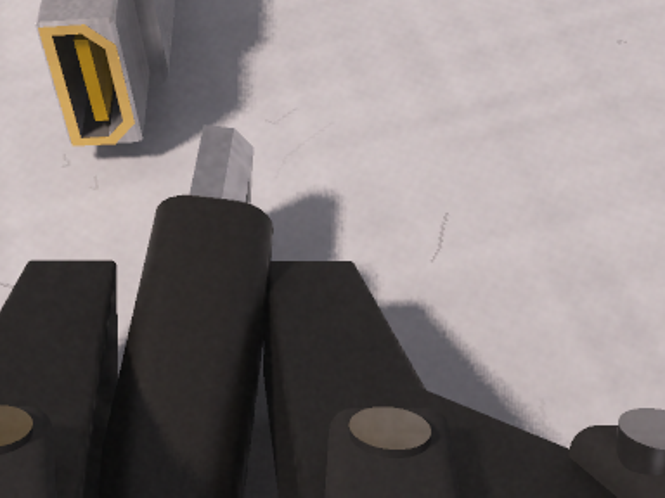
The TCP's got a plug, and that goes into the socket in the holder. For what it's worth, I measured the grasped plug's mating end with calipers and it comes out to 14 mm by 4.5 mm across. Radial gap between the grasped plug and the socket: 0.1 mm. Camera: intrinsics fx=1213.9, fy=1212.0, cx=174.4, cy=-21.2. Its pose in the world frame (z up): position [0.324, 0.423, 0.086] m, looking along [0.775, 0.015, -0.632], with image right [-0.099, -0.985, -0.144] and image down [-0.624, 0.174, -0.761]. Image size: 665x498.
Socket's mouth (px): (90, 87)
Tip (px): (227, 179)
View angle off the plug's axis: 49°
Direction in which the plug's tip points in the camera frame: [0.16, -0.63, 0.76]
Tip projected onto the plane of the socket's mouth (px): (230, 99)
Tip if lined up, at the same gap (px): (78, 166)
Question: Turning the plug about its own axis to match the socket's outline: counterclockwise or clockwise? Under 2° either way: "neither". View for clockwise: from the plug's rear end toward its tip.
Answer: Counterclockwise
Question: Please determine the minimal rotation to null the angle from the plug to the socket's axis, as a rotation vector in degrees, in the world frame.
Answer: [0, -2, 6]
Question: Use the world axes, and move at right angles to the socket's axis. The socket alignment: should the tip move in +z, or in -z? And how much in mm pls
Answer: +z, 2.8 mm
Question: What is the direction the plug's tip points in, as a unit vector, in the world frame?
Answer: [0.97, -0.26, -0.03]
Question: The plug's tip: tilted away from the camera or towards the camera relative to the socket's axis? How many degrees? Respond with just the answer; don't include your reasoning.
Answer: 0°
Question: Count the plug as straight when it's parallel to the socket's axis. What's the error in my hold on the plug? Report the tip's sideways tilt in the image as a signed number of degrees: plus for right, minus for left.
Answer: 6°
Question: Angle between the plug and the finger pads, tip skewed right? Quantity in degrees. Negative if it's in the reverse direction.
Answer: +9
